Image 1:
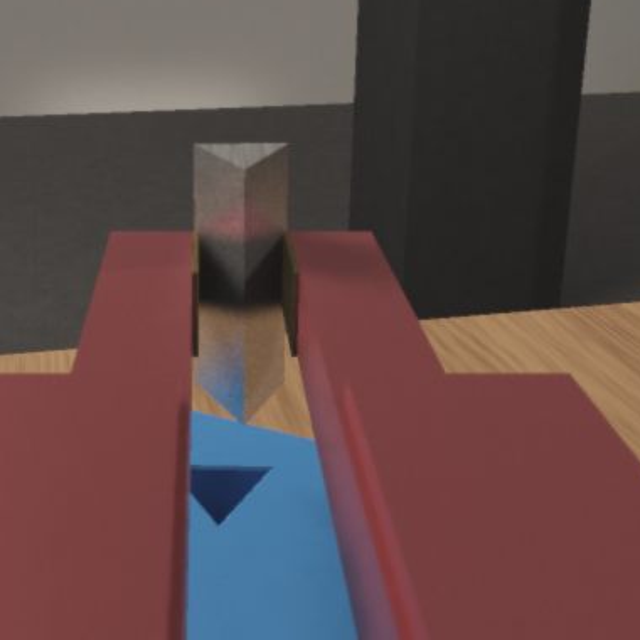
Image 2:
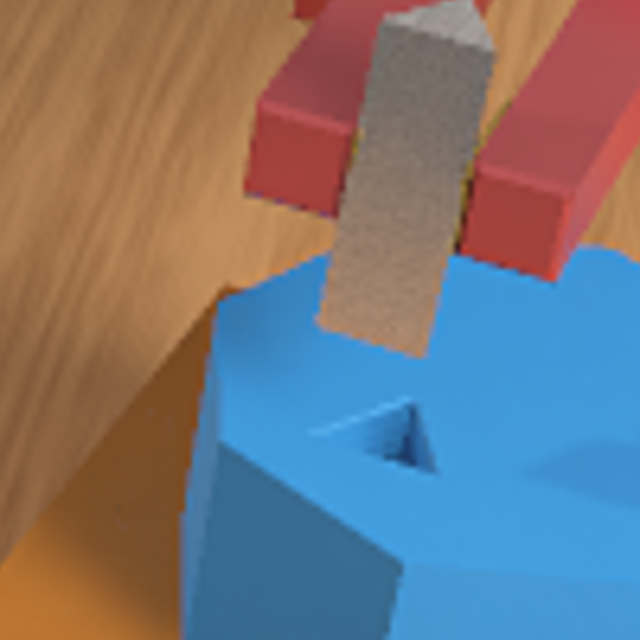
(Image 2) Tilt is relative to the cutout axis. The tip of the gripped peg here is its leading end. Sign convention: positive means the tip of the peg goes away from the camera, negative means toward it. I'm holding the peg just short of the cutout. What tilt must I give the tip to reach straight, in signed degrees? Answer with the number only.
2.1

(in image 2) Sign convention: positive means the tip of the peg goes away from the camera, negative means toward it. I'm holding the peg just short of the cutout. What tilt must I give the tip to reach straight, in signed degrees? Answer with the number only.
2.1

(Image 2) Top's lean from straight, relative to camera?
2.1° away from the camera.

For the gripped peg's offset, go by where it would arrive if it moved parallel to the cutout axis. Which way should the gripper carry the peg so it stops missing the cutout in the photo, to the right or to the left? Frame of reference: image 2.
It should carry it to the right.

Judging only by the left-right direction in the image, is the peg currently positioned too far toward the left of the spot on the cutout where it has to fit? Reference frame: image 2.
Yes

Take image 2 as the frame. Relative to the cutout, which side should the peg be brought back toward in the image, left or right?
Right
